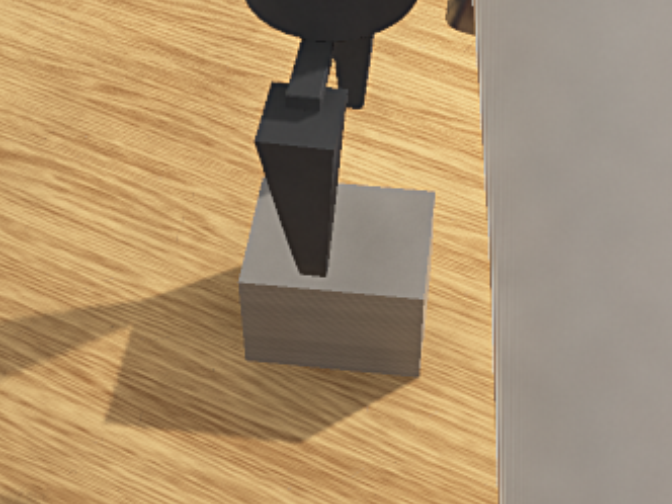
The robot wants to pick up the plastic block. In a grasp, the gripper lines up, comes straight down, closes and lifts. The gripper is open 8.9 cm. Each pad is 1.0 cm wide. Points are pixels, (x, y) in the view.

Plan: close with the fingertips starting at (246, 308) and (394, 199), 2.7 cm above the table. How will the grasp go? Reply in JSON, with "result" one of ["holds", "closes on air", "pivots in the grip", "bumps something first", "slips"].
{"result": "bumps something first"}
